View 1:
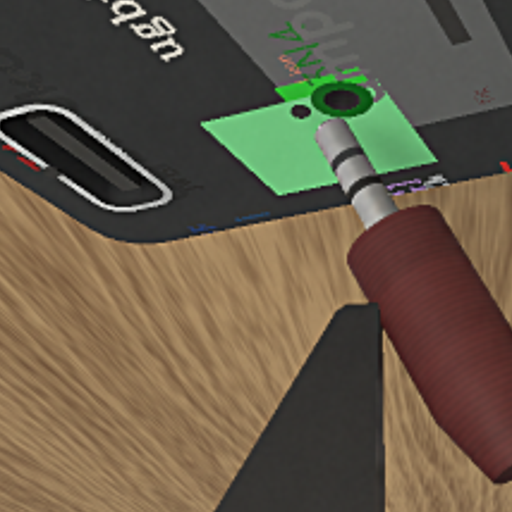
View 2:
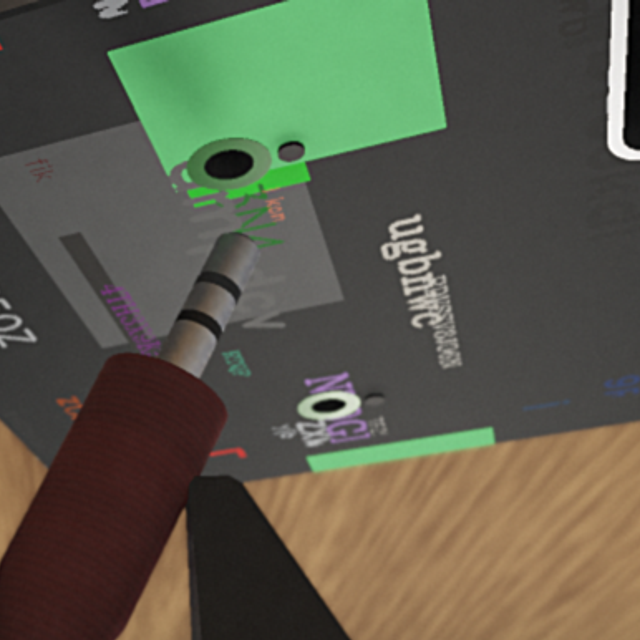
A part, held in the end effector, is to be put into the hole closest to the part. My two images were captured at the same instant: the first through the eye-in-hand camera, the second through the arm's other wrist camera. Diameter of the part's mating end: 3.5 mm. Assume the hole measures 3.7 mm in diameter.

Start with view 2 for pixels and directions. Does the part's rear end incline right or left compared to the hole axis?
Left
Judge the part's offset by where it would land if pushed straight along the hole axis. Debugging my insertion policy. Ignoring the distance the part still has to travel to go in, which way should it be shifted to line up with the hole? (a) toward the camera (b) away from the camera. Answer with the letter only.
a
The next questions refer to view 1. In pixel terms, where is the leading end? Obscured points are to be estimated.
(328,126)
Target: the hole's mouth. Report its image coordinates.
(342,99)
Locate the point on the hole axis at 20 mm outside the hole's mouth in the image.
(338,280)
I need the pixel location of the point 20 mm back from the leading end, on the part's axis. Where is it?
(425,291)
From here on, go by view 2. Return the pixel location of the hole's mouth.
(228,164)
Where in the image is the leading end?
(241,242)
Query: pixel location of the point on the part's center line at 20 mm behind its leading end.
(130,461)
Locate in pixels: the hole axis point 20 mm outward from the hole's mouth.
(248,403)
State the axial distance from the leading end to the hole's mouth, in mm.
5.0
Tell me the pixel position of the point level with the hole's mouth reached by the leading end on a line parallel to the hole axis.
(236,187)
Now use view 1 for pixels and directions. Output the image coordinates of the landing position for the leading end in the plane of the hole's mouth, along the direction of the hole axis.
(329,83)
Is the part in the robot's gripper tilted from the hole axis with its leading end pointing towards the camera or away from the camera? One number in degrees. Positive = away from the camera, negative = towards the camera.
5
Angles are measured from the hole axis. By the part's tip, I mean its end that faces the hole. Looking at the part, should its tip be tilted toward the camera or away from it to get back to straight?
toward
